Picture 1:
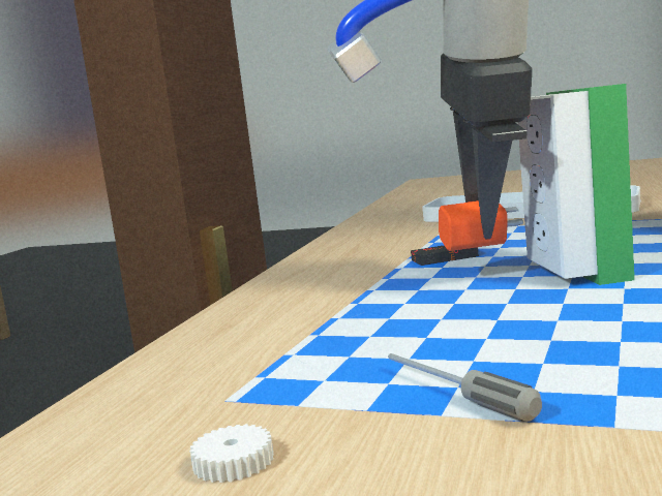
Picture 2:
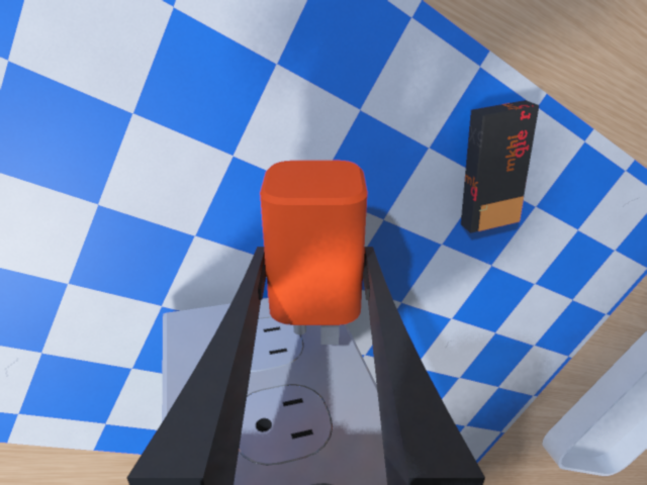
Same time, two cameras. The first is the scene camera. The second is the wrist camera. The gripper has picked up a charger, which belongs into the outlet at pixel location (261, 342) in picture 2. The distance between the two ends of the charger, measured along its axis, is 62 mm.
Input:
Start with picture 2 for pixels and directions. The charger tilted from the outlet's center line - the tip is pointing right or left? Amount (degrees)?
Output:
2° right

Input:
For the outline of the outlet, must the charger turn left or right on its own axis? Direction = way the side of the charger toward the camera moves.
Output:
Right

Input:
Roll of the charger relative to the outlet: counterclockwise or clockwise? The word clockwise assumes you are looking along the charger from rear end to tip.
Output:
Clockwise

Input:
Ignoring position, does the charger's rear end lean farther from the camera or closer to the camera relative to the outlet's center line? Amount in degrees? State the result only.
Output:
1° closer

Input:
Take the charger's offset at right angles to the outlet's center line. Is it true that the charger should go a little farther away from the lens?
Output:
Yes

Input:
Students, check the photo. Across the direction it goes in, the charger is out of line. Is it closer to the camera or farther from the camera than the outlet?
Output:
Closer

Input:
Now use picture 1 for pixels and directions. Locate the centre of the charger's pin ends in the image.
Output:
x=519, y=218

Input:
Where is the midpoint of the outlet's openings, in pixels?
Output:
x=540, y=232

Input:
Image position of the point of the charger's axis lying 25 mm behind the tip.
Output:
x=488, y=222

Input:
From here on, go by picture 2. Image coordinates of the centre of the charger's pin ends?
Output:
x=315, y=331

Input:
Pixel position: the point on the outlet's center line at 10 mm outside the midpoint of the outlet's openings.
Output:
x=261, y=322

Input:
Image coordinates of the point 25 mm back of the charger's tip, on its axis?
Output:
x=315, y=276

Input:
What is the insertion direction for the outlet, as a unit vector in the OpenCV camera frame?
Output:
[-0.04, 0.86, 0.51]

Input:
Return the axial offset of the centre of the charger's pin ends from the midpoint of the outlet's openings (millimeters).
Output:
9.4

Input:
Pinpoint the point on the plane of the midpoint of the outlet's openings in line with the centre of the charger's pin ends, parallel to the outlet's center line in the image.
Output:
x=315, y=350

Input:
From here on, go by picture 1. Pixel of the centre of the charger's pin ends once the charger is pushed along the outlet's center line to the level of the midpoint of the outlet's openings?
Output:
x=531, y=217

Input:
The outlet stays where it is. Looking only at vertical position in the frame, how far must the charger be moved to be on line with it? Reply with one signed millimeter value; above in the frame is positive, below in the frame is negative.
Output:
-12.6 mm
